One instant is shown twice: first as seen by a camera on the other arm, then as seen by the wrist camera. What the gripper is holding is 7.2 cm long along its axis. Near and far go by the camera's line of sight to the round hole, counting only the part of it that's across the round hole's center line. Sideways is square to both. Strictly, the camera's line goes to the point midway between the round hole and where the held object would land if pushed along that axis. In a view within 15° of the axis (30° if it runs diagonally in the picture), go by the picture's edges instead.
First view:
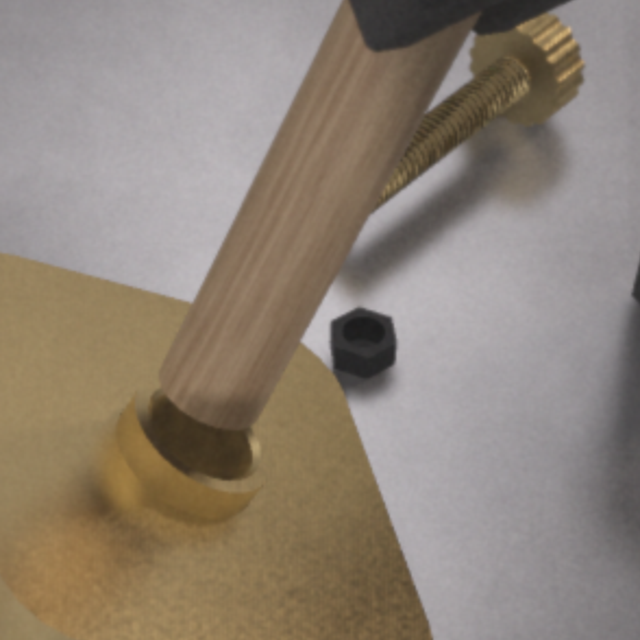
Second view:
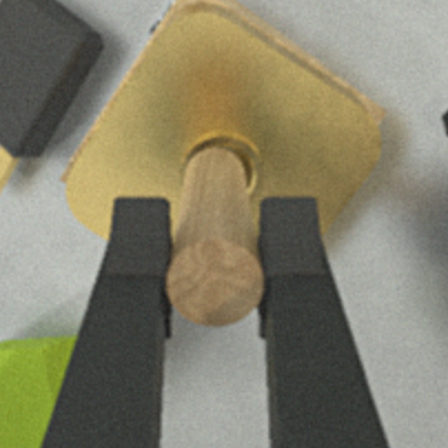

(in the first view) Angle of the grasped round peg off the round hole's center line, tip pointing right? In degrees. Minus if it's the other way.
7
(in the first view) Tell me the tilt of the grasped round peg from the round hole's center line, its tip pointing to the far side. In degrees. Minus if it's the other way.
-3
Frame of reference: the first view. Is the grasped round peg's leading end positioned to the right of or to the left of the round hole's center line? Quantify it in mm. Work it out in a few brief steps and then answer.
Tip at [209, 393], round hole at [205, 431]
Gap along the axis ≈ 5.6 mm
Pushed straight in, it lands at [187, 423]
Its miss has a component of 19.0 px left
Scale that way ≈ 8.18 px/mm
Offset = 19.0 / 8.18 = 2.3 mm
Answer: left, 2.3 mm
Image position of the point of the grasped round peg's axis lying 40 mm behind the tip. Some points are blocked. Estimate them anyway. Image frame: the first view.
[358, 108]
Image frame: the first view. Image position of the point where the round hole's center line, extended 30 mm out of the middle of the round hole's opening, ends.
[335, 254]
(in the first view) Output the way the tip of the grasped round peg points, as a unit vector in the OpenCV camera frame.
[-0.39, 0.72, 0.57]
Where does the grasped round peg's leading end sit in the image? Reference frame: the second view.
[215, 176]
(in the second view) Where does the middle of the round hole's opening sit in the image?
[222, 175]
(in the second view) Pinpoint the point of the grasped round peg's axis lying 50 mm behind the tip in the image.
[215, 239]
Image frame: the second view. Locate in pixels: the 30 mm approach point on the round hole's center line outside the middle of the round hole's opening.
[223, 226]
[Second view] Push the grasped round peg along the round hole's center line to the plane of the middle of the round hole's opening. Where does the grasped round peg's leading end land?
[215, 168]
